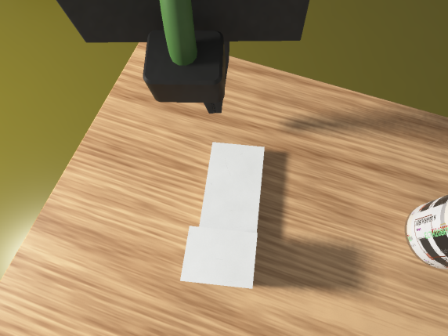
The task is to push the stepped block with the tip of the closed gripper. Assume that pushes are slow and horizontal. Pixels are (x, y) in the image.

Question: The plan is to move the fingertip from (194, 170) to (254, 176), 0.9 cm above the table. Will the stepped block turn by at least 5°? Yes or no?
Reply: Yes

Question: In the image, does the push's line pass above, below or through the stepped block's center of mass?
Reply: Above it

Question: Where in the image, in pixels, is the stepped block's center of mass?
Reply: (227, 230)

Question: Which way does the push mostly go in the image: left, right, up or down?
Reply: right
